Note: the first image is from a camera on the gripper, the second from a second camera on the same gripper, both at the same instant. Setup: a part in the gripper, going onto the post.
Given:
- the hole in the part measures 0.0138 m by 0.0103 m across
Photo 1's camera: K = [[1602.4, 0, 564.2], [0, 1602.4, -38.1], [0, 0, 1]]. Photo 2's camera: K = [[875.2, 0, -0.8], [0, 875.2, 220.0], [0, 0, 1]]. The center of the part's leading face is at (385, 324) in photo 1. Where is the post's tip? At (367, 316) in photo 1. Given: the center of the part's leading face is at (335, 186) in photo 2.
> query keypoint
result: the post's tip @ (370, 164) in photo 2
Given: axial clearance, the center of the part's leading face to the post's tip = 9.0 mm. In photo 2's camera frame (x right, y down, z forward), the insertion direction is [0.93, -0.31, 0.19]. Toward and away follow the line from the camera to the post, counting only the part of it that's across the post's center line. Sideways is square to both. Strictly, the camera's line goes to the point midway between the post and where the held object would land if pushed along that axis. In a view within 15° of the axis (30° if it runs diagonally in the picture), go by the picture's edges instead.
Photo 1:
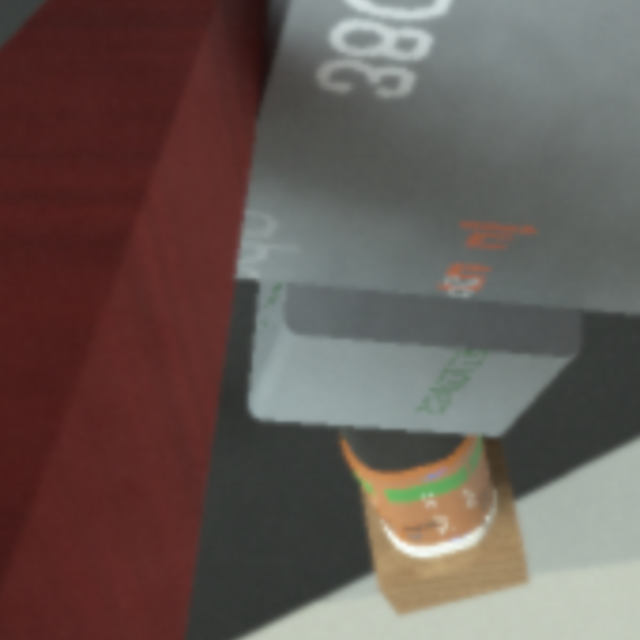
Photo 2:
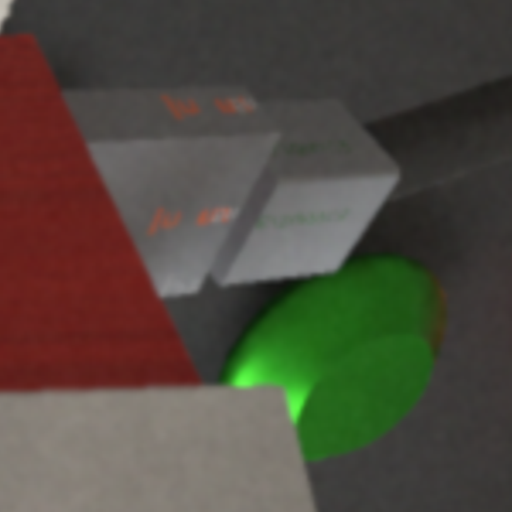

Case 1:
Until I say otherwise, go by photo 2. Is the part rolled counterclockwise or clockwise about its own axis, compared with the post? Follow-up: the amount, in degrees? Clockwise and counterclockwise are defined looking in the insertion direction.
clockwise, 13 degrees
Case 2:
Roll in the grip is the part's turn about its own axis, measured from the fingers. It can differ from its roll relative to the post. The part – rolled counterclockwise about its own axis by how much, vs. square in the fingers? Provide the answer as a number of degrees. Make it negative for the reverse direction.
0
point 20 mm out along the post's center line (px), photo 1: (337, 235)
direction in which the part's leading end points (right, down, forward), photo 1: [-0.28, 0.51, 0.82]
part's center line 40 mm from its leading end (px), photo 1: (518, 92)
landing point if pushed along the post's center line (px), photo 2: (389, 167)
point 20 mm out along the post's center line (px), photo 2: (251, 206)
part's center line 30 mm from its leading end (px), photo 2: (149, 200)
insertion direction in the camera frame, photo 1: [0.00, 0.48, 0.88]
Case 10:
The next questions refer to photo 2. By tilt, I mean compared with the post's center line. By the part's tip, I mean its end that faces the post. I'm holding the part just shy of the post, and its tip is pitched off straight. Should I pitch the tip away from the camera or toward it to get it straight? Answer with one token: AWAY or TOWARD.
TOWARD
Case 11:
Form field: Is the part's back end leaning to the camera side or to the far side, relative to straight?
The back end leans 12° to the camera side.
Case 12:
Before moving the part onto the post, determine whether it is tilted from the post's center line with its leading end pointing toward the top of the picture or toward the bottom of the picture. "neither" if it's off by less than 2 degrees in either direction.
down
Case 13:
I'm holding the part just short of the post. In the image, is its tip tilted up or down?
Down
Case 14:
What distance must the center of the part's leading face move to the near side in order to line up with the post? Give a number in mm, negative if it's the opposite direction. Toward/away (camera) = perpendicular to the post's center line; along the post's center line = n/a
-3.9
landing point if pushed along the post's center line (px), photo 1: (396, 355)
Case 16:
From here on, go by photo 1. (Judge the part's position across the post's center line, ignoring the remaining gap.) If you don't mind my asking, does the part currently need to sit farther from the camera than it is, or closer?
farther
